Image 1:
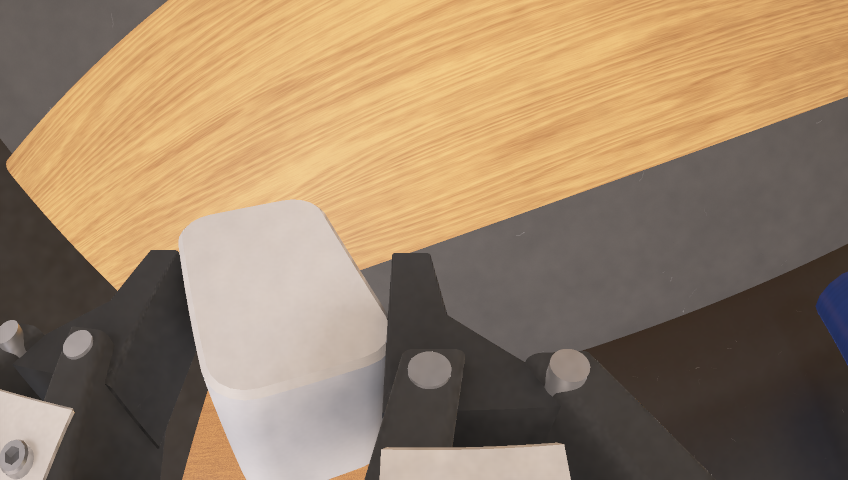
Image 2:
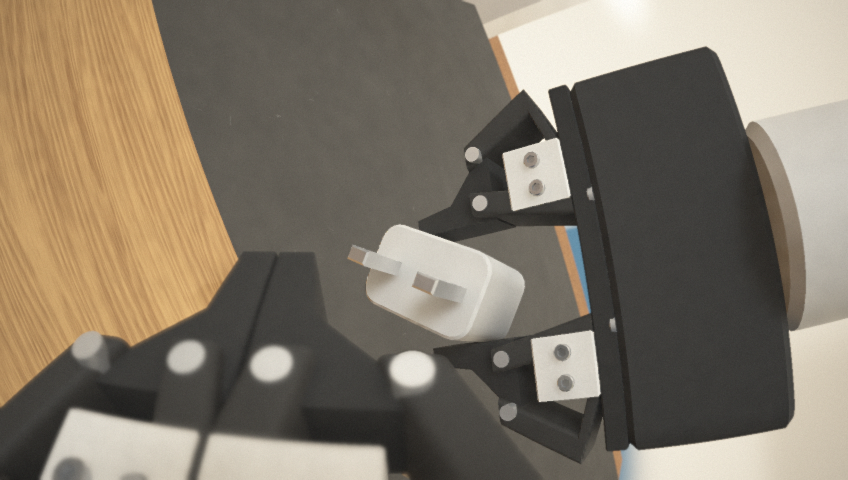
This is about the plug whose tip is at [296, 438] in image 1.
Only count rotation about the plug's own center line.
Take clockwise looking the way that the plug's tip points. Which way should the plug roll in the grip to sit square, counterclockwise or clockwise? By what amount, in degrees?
Clockwise, 28 deg

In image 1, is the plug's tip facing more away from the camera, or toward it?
Away

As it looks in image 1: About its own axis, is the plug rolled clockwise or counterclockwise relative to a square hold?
Counterclockwise

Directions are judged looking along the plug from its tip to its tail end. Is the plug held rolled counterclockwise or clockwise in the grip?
Clockwise

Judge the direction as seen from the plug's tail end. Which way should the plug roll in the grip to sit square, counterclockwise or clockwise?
Clockwise
